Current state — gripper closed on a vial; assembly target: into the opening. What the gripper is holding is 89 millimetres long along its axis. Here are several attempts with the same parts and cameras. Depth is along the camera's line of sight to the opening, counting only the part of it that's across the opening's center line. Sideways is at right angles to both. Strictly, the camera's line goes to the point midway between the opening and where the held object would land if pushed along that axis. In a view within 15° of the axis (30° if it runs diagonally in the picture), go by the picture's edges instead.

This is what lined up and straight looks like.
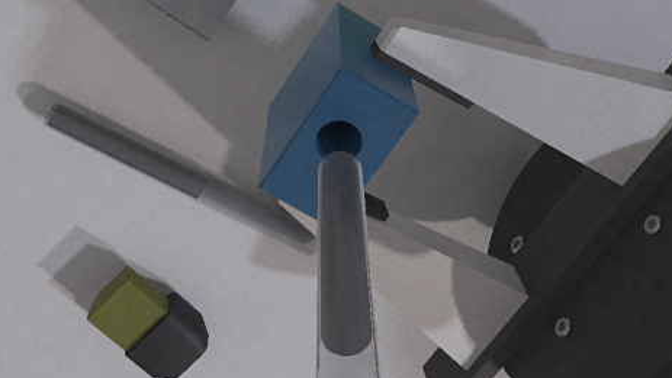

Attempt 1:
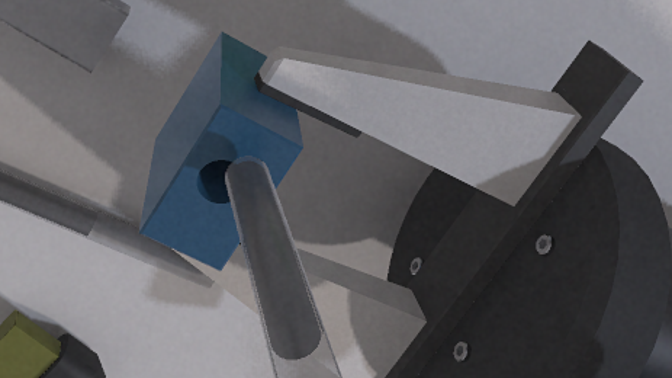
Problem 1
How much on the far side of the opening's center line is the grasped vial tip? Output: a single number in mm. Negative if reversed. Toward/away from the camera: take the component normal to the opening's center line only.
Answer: -4
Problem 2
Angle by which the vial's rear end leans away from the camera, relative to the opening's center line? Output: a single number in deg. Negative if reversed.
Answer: 0
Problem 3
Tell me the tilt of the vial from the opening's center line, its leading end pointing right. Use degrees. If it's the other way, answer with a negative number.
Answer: -7
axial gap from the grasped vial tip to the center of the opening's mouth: 5 mm

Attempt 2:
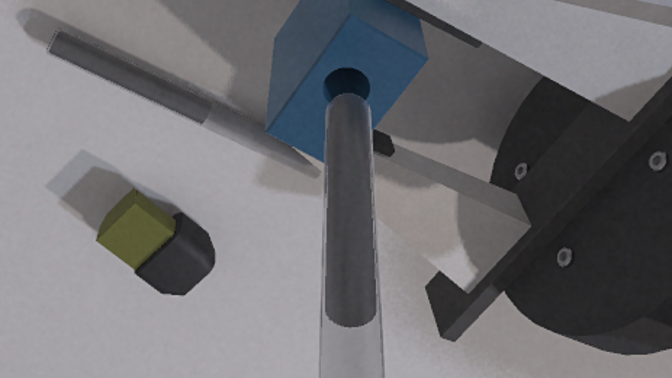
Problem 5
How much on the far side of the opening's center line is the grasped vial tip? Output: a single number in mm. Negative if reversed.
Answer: -3
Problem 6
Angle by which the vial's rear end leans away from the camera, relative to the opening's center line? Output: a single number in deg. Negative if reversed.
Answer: 2
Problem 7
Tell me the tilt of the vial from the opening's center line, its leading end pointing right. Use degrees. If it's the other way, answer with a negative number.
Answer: 1
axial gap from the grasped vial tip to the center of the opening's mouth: 14 mm

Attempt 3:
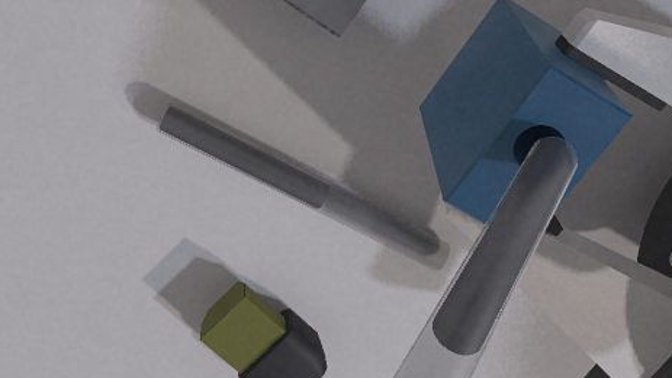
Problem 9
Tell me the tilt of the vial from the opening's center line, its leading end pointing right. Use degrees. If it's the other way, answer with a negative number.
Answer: 28
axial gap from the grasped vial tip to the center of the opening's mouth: 3 mm

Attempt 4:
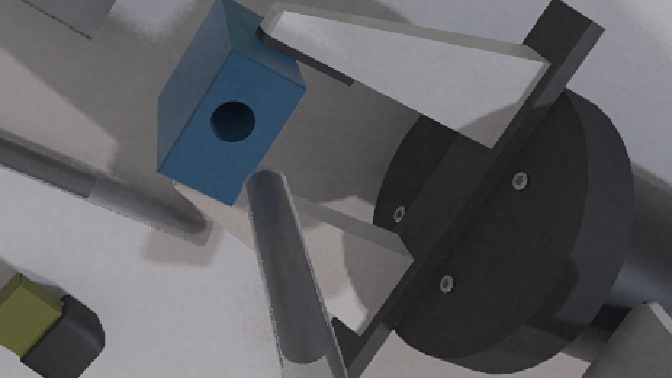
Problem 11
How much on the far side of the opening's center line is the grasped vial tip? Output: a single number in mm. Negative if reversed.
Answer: 3
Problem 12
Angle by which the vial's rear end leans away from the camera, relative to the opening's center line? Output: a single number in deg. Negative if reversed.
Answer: -1
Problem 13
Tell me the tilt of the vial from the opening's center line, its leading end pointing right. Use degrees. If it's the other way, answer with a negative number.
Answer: -1
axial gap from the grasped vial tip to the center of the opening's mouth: 24 mm

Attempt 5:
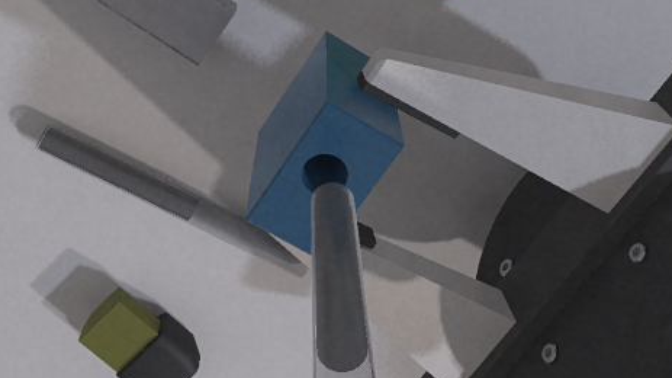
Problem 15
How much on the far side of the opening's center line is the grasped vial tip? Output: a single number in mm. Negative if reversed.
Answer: 0
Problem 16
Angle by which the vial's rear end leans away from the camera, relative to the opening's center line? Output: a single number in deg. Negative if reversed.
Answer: -5
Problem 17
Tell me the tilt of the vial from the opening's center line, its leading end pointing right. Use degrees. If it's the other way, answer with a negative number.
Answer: -1
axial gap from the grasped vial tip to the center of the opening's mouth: 11 mm

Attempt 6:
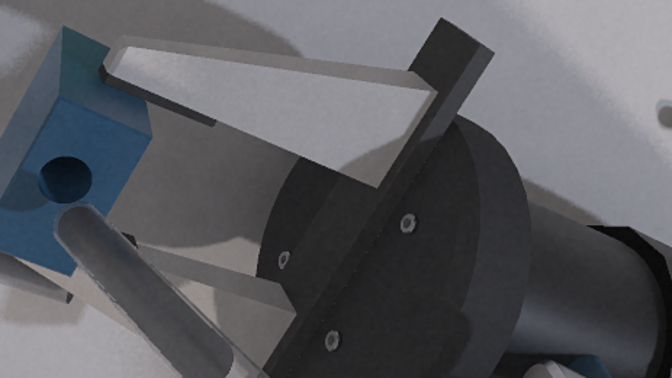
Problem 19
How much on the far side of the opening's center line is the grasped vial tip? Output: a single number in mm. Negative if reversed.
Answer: 4
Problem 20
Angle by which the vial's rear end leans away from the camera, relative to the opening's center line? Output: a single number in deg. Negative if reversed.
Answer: -4
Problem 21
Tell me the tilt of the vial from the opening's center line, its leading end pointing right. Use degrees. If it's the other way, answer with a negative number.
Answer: -21
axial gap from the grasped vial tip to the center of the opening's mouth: 8 mm

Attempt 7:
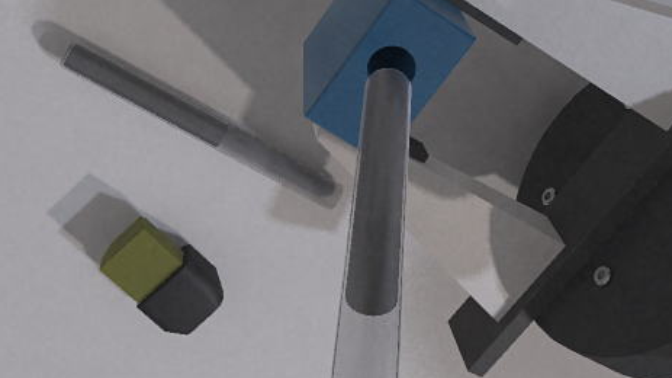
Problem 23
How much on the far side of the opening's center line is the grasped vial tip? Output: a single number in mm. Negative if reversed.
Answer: -2
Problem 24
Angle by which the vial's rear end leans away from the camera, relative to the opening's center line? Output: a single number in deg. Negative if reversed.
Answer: 11
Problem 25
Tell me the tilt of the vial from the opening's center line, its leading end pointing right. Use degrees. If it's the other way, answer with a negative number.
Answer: 11
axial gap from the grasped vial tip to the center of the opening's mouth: 12 mm
